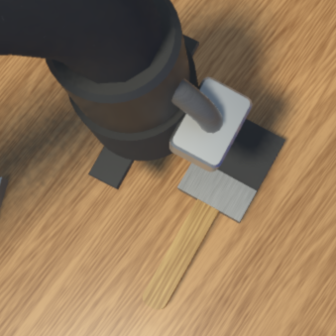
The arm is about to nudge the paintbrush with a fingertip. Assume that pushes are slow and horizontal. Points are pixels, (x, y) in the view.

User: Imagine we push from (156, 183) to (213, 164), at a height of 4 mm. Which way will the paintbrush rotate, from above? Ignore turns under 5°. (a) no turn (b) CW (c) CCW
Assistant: b
